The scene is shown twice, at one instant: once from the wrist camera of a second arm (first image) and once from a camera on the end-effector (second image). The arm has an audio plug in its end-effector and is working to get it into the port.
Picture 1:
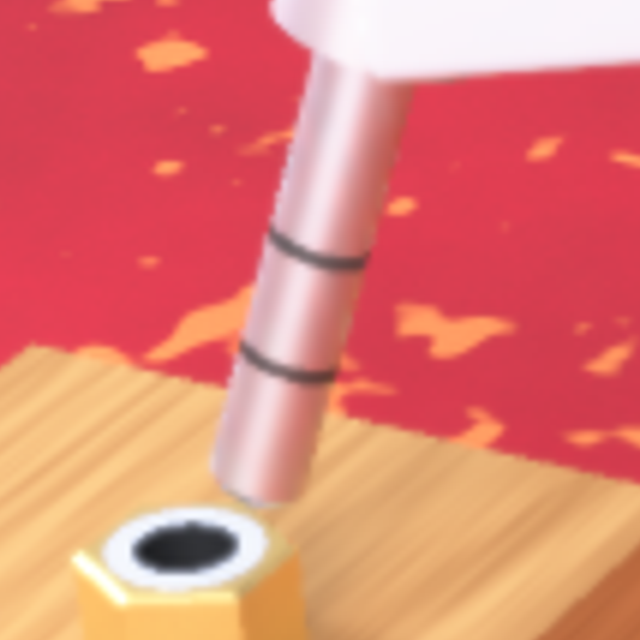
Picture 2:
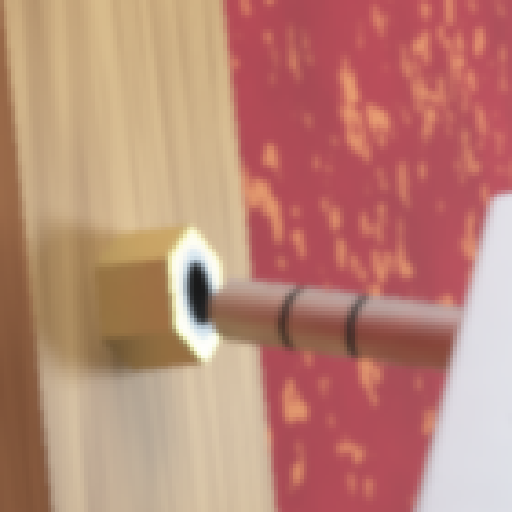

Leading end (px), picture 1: [253, 491]
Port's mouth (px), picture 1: [185, 548]
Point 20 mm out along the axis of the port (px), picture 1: [152, 254]
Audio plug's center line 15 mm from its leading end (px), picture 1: [312, 271]
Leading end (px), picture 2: [221, 308]
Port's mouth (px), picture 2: [198, 293]
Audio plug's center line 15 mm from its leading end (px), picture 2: [349, 325]
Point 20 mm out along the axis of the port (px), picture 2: [385, 270]
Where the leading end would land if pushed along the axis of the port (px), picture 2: [183, 313]
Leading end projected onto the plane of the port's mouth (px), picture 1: [259, 549]
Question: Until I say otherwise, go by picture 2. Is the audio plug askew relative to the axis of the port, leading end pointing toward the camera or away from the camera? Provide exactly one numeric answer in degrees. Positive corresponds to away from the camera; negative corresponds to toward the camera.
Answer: 15
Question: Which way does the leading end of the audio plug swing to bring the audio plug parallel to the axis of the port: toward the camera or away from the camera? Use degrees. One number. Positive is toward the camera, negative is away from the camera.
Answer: 15
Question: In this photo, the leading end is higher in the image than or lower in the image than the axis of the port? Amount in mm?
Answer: 1.8 mm lower
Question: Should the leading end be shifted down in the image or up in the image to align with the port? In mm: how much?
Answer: 1.8 mm up
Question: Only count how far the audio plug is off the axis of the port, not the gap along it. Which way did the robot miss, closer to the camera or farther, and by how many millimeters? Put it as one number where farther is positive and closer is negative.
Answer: -4.5 mm
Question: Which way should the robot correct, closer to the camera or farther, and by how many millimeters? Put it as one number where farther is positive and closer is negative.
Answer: +4.5 mm
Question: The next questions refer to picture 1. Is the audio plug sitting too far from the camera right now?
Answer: No
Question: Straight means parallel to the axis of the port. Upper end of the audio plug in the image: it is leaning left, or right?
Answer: right
